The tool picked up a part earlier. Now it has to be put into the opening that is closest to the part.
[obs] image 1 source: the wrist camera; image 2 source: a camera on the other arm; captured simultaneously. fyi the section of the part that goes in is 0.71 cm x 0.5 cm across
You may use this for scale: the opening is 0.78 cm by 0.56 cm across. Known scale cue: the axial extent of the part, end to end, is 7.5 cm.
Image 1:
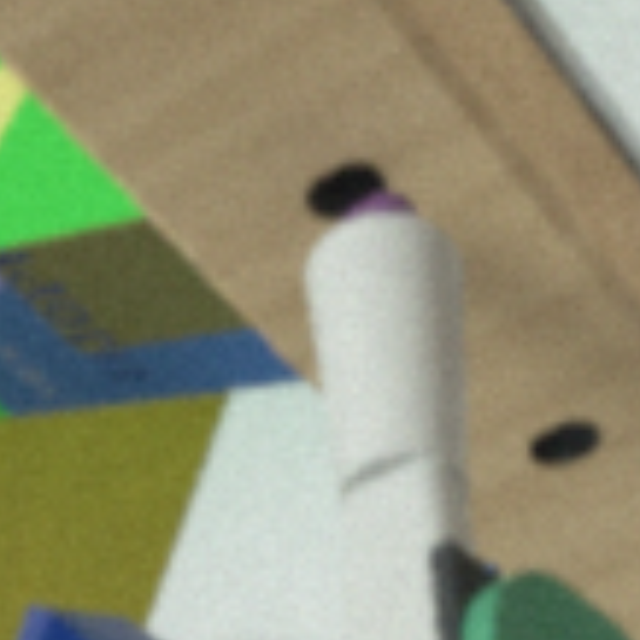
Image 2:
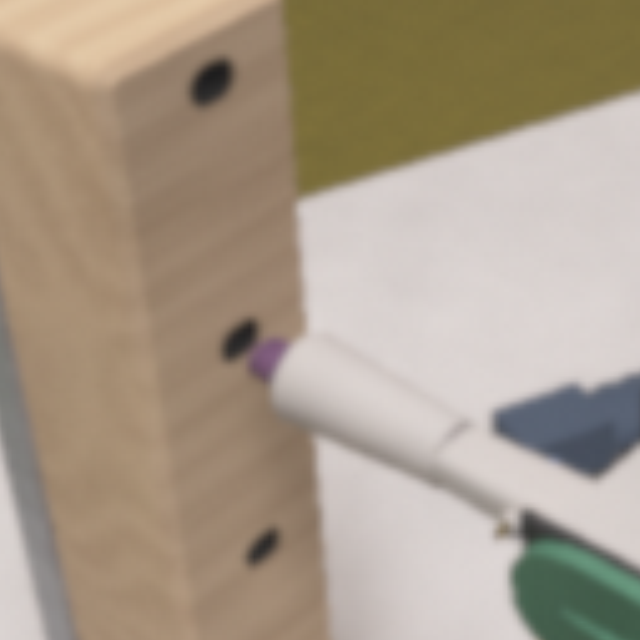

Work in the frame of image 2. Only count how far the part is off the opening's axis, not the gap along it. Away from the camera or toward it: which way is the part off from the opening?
away
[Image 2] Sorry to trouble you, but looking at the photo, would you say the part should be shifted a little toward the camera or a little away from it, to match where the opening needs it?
toward
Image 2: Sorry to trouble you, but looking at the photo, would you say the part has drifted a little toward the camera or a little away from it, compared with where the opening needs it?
away
